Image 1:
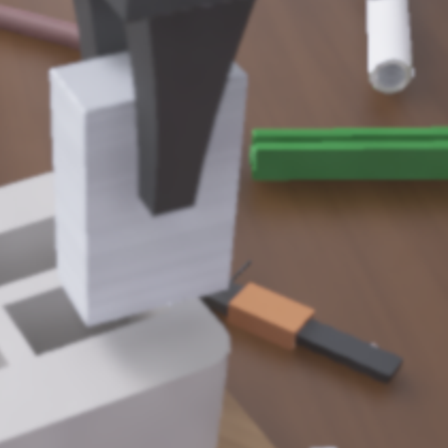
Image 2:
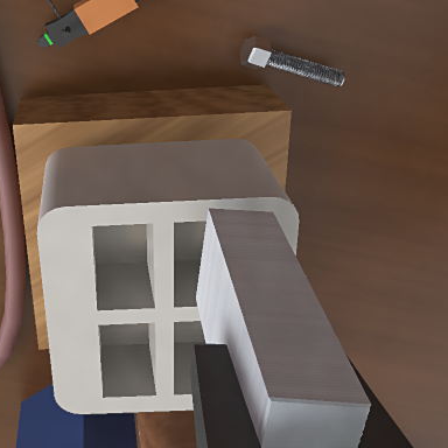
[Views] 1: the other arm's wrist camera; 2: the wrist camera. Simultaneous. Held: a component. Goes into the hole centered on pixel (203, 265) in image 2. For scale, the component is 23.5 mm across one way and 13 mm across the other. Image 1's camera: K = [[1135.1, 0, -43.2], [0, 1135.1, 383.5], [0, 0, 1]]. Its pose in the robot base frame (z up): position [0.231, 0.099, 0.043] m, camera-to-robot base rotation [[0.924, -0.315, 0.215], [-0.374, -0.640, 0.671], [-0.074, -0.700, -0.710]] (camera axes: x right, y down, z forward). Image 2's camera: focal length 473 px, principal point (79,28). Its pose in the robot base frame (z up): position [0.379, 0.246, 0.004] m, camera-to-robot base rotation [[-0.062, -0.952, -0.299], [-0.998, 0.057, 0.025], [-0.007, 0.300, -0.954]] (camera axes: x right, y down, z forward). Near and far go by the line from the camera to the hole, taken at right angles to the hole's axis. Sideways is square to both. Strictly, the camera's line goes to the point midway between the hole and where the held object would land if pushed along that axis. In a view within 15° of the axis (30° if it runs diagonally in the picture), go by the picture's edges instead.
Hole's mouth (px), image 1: (85,308)
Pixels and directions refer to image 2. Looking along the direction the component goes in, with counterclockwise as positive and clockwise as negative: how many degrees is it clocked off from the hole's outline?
-5.4°
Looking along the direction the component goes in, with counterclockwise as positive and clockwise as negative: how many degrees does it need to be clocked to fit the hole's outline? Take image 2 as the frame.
5.4°
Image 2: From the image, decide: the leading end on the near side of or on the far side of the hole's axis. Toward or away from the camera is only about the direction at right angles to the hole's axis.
Near side
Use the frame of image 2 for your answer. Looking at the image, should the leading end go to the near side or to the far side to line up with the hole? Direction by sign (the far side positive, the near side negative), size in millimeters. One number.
6
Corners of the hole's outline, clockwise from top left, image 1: (1,305), (131,263), (171,310), (35,356)
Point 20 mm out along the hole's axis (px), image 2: (229,348)
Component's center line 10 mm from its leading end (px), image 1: (143,233)
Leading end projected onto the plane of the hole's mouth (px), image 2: (225,236)
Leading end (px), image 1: (141,284)
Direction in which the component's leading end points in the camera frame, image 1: [0.09, 0.73, 0.68]
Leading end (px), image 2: (232,255)
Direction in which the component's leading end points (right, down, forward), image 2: [0.05, -0.30, 0.95]
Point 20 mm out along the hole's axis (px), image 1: (86,209)
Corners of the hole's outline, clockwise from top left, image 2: (173,222), (235,219), (232,305), (173,307)
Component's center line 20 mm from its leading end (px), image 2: (263,344)
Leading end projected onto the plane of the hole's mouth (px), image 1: (140,310)
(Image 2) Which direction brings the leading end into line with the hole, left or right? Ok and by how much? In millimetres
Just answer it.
7 mm left
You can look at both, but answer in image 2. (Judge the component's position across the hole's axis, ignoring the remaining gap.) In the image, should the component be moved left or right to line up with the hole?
Left
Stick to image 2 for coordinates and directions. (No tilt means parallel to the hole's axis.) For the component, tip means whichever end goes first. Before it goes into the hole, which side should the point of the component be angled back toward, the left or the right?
It should be angled back toward the left.
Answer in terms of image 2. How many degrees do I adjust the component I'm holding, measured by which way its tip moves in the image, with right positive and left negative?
-2.2°
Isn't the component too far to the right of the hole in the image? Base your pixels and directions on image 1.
Yes
